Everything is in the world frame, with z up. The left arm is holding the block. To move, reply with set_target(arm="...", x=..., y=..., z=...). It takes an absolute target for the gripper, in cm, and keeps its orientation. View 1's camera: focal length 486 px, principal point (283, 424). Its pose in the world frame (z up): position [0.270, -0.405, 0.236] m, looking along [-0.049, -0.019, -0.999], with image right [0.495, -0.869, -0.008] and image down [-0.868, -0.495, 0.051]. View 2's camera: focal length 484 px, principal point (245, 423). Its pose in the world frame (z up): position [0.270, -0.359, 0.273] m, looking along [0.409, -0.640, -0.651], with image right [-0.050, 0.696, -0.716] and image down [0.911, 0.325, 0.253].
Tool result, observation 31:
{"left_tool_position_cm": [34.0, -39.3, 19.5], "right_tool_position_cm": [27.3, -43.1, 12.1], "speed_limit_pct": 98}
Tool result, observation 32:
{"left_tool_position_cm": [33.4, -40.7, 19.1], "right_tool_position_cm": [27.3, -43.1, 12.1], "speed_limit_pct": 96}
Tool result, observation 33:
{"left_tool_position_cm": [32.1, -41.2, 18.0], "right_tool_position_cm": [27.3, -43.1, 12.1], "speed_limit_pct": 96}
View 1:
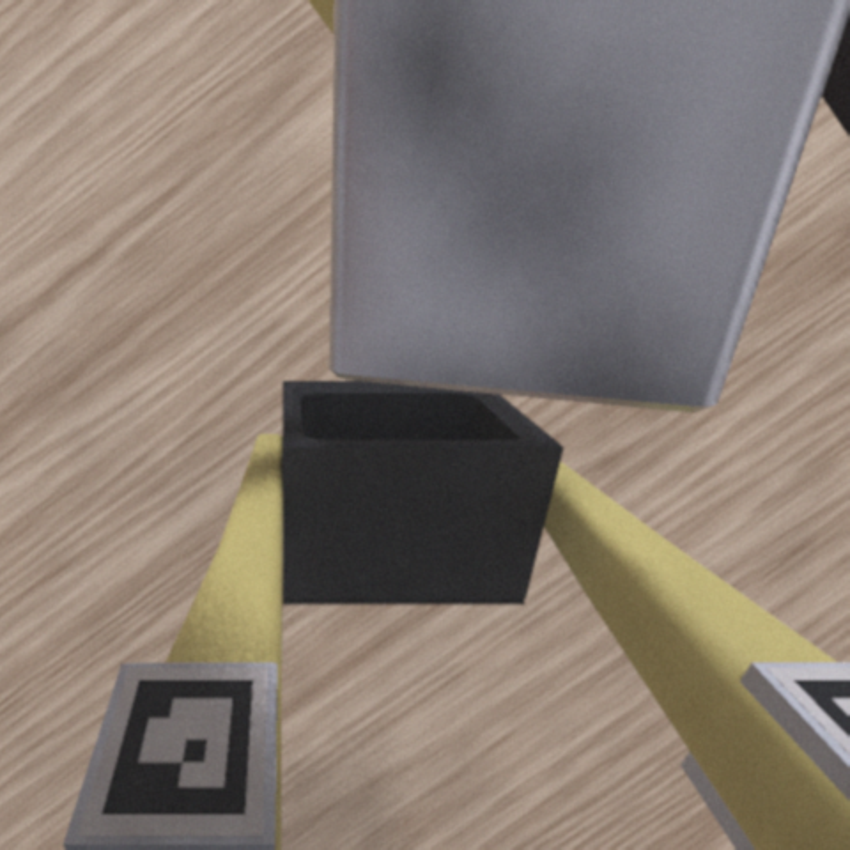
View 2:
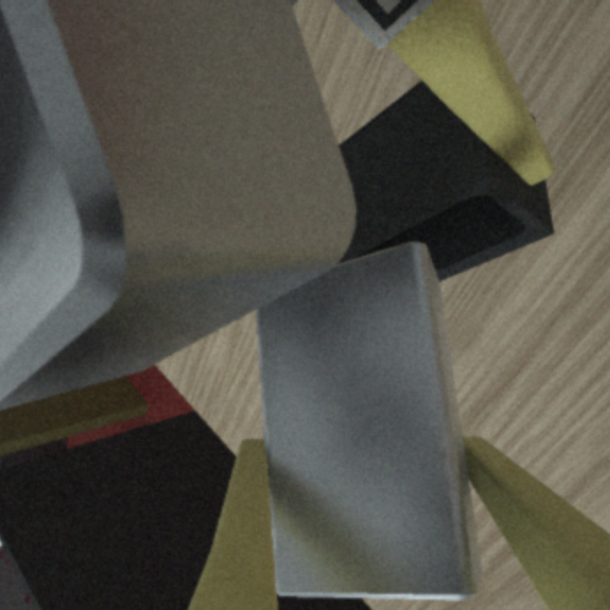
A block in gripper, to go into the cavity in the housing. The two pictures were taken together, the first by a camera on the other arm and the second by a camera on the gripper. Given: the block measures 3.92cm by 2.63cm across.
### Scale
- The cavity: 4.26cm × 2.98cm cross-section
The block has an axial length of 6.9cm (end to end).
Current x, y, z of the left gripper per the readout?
[32.1, -41.2, 18.0]
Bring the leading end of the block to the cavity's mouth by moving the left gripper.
set_target(arm="left", x=31.4, y=-41.2, z=13.8)
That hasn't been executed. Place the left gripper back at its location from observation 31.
set_target(arm="left", x=34.0, y=-39.3, z=19.5)
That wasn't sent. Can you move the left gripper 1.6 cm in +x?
set_target(arm="left", x=33.7, y=-41.2, z=18.0)
